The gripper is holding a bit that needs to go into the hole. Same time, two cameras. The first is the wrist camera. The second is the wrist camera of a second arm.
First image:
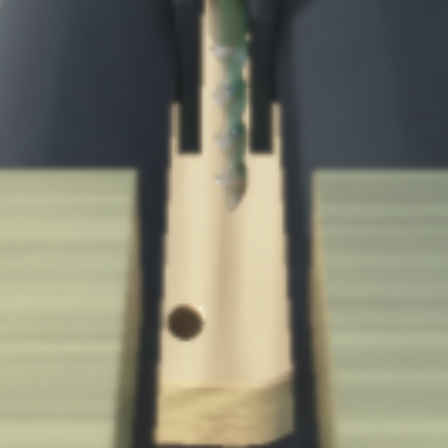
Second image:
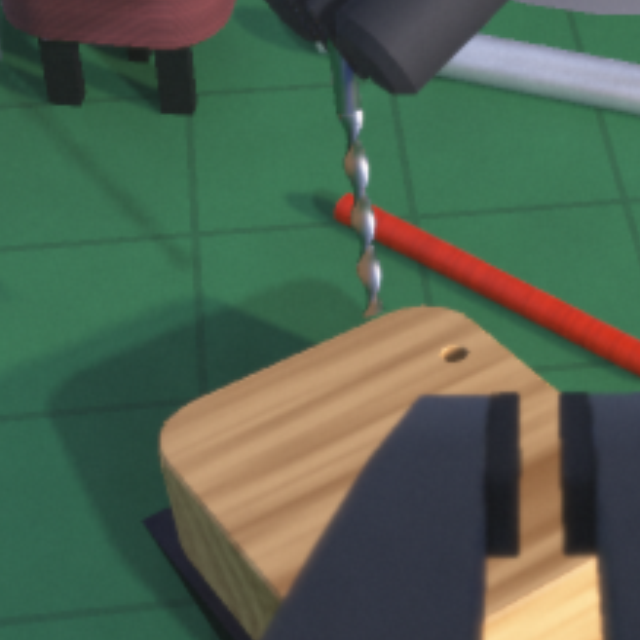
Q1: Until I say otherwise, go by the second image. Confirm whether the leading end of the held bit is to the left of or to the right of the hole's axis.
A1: Left
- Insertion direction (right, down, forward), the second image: [0.07, 0.82, 0.57]
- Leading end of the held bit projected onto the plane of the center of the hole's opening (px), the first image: (231, 238)
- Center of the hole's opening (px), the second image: (454, 353)
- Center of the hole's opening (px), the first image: (186, 322)
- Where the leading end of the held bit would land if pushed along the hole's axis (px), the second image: (382, 366)
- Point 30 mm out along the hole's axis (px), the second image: (433, 190)
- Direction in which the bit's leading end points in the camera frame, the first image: [0.01, 0.58, 0.82]
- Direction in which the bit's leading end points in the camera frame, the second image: [0.05, 0.82, 0.56]
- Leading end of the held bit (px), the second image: (373, 311)
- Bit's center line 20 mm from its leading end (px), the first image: (229, 109)
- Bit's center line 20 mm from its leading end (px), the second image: (360, 200)
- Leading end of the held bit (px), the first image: (231, 197)
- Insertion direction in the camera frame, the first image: [0.00, 0.60, 0.80]
